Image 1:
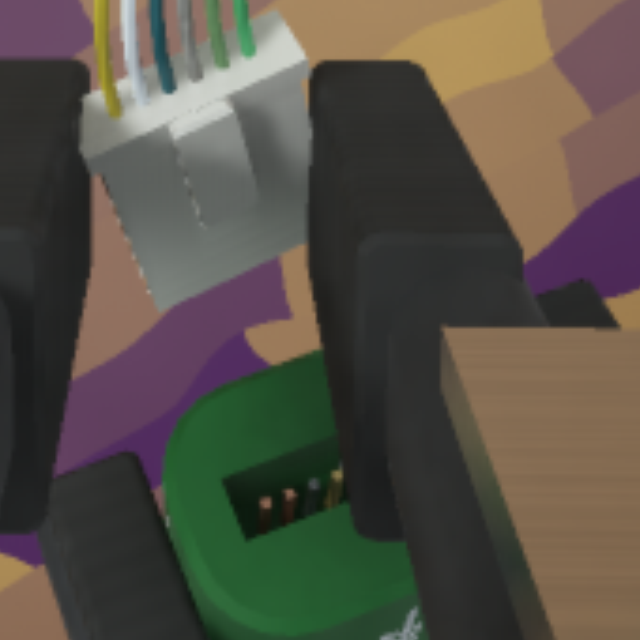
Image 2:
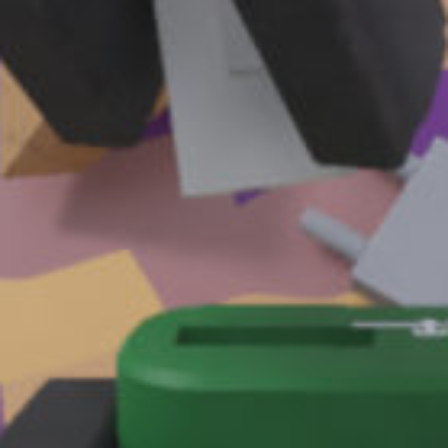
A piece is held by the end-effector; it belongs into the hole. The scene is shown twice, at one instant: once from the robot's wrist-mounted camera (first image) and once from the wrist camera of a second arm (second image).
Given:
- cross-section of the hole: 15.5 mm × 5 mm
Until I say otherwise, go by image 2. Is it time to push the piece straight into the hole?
Not yet. Tilt the piece's back end 8 deg to the right and 9 deg toward the viewer, pivoting on its leading end. Shift the piece 15.8 mm toward the viewer. Then guide it straight in.
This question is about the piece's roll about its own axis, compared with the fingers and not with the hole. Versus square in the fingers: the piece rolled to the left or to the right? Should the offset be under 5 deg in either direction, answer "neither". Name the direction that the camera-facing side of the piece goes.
Right
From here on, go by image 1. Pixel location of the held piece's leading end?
(236, 249)
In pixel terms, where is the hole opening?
(327, 473)
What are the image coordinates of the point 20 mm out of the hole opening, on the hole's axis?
(345, 370)
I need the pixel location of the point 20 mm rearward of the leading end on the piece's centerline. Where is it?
(188, 100)
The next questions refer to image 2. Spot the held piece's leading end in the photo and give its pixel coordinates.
(270, 186)
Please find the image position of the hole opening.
(276, 335)
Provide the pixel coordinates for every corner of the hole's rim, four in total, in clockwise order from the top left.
(180, 325), (374, 327), (376, 346), (173, 345)
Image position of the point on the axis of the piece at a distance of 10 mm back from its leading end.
(254, 72)
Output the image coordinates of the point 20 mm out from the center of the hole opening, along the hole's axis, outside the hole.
(275, 82)
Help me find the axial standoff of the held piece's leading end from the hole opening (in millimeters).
8.8 mm
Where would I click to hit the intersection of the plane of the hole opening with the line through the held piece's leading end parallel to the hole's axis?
(270, 281)
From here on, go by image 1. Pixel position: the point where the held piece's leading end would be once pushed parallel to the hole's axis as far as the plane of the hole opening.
(234, 298)
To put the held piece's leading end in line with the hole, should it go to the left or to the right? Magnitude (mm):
Right, 8.7 mm
